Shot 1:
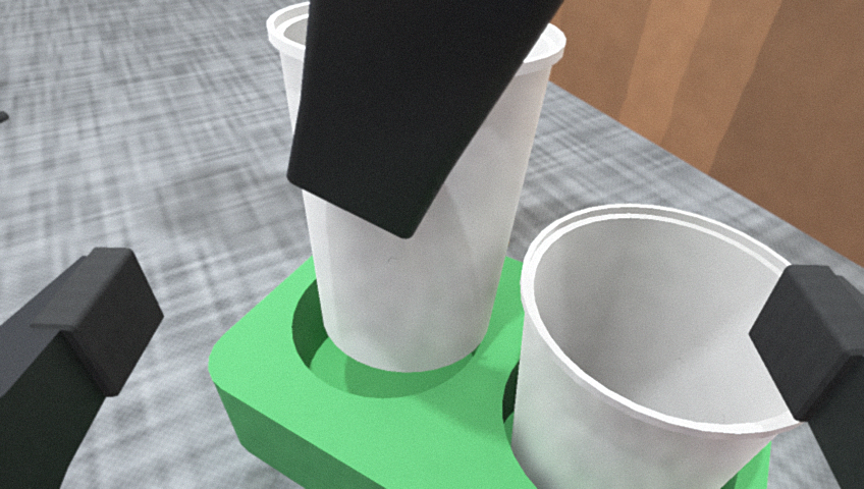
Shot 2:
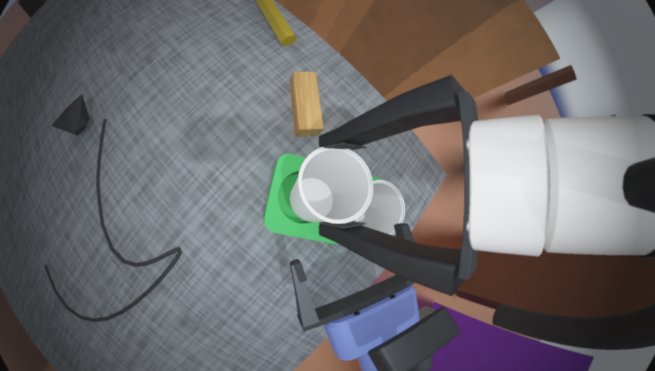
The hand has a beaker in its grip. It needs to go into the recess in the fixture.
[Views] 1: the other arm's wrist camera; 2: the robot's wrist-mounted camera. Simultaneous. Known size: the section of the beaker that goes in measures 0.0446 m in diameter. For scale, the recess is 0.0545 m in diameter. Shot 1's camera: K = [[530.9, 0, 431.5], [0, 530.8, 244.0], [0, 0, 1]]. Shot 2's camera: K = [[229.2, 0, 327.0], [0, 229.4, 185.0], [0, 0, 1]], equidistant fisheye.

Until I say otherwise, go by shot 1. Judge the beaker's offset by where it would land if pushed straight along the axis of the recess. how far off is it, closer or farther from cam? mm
closer, 4.9 mm
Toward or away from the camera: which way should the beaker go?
Away from the camera
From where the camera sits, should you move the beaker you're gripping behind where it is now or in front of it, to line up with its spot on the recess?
Behind
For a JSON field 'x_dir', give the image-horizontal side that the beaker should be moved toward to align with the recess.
left
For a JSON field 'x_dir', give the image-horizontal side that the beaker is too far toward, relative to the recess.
right
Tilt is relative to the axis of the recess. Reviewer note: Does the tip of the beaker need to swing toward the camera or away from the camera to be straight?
The tip needs to swing 6° away from the camera.
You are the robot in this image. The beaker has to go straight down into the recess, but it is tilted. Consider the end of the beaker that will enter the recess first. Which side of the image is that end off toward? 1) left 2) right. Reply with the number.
1
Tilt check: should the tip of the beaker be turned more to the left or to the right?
right
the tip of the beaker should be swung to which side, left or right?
right
